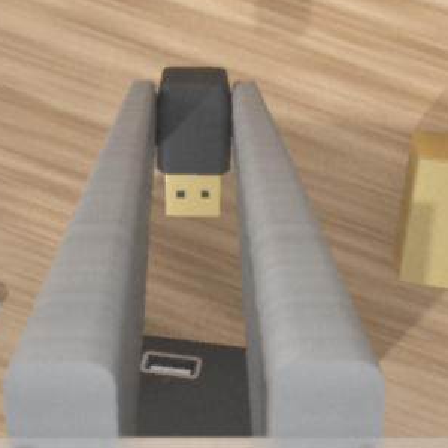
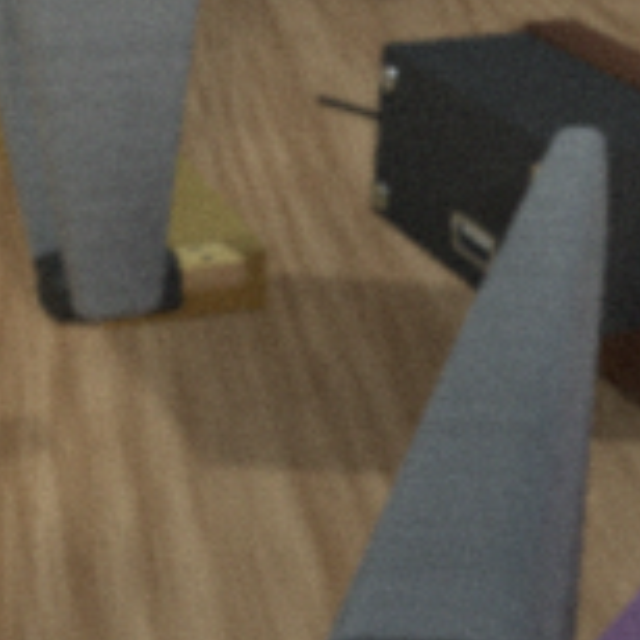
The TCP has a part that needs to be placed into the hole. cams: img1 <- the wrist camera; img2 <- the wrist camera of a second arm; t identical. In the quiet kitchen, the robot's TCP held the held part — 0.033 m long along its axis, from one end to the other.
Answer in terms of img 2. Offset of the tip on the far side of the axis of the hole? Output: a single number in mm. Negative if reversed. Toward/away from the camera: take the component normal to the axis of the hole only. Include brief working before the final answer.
Img 2: tip at (232, 262), hole at (473, 242)
Img 1: tip at (192, 210), hole at (170, 364)
Let g be the gap along the axis, d the offset away from img 2's camera, and s the offset downward in img 2
s ≈ -3.0 mm
In img 2 it looks 40.9 mm out along the axis: 0.87 g + 0.5 d = 40.9
In img 1 it looks 5.0 mm across the axis (right is positive): 0.96 d - 0.27 s = 5.0
Solving: g = 44.5 mm, d = 4.4 mm
Answer: 4.4
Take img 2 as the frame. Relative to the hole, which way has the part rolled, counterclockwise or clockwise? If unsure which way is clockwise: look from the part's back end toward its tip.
counterclockwise
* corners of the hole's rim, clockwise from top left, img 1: (148, 354), (197, 360), (194, 375), (144, 368)
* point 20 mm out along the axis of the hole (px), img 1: (170, 297)
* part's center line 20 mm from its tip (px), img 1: (193, 130)
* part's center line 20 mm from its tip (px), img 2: (122, 279)
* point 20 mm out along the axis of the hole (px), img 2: (375, 258)
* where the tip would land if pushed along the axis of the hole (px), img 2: (458, 228)
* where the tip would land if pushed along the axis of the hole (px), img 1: (191, 369)
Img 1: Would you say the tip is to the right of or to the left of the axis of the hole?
right
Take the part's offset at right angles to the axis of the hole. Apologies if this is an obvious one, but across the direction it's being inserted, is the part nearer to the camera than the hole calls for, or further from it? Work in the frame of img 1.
nearer
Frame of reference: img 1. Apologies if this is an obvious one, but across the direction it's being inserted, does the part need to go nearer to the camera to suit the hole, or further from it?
further
